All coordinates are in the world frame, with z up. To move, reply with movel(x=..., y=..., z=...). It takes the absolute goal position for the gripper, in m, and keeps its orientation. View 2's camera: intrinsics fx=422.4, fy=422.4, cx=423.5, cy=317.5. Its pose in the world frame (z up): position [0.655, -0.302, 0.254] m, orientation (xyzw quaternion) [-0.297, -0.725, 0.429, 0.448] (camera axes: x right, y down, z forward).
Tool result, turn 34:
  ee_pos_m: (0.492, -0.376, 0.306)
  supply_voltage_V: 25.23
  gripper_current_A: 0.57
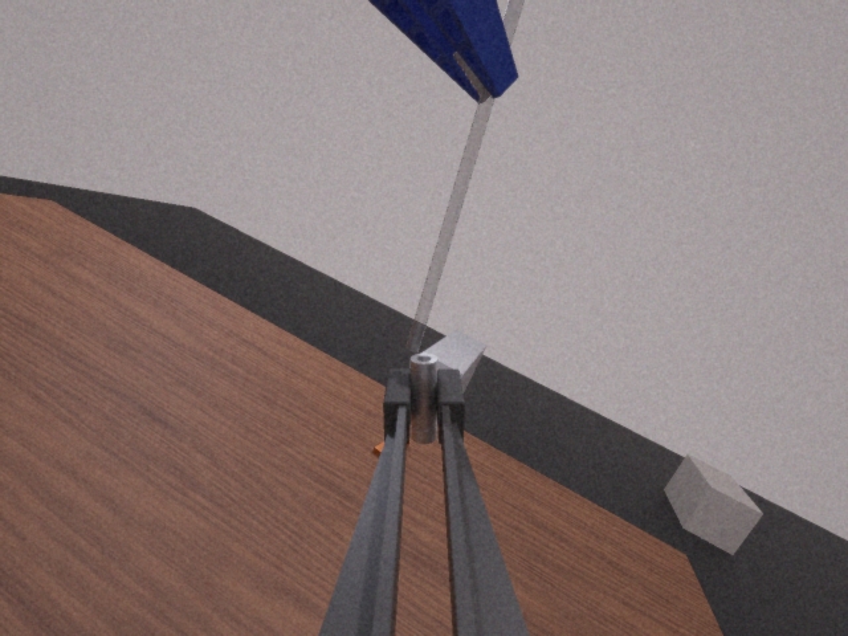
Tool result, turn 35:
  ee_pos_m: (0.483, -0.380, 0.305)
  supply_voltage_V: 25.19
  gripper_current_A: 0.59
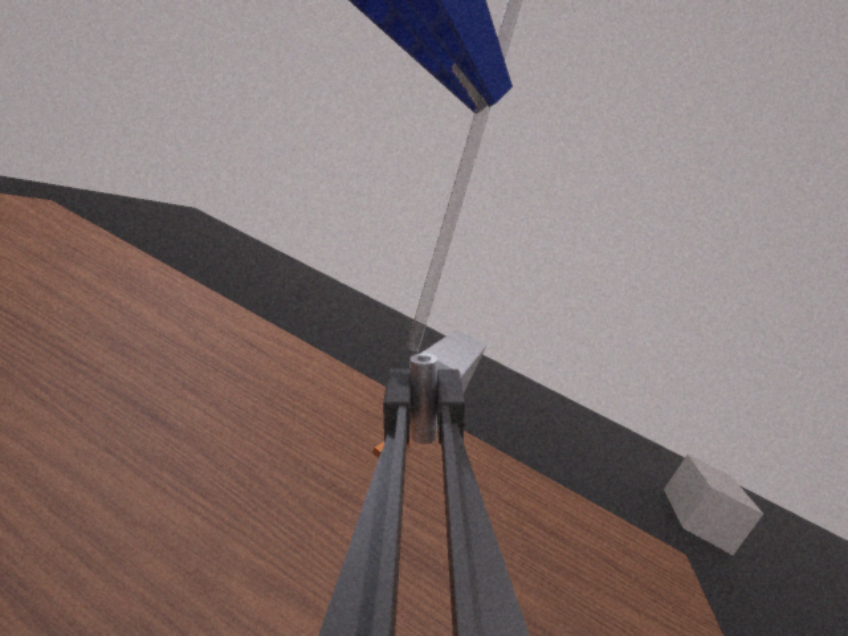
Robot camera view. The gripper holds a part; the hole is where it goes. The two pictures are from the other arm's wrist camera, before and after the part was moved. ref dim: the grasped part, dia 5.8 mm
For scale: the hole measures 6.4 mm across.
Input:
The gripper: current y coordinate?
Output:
-0.380

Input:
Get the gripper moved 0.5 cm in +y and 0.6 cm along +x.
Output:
movel(x=0.489, y=-0.375, z=0.305)
